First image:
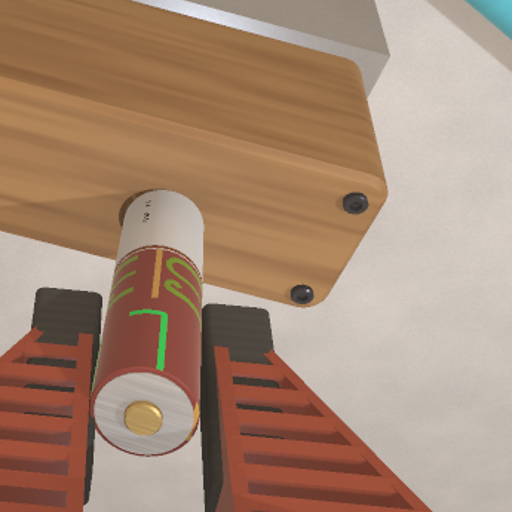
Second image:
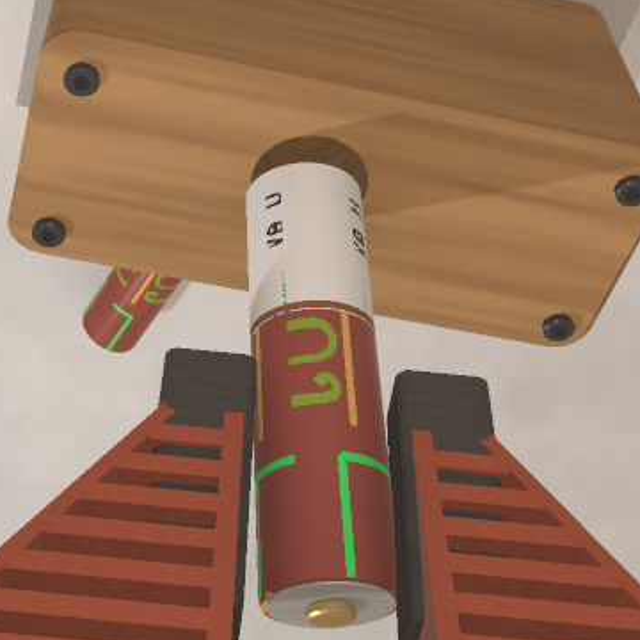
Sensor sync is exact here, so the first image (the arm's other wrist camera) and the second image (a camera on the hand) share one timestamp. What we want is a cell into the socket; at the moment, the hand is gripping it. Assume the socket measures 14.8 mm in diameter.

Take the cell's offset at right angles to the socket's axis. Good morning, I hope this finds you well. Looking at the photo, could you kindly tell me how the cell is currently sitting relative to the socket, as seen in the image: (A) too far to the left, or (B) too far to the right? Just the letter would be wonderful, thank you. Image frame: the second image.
A
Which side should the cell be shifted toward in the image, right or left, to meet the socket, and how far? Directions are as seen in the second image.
Right, 1 mm
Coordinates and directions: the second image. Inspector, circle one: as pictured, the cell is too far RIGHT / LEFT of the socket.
Left
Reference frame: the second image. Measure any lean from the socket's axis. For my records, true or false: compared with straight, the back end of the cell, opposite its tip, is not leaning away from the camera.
False
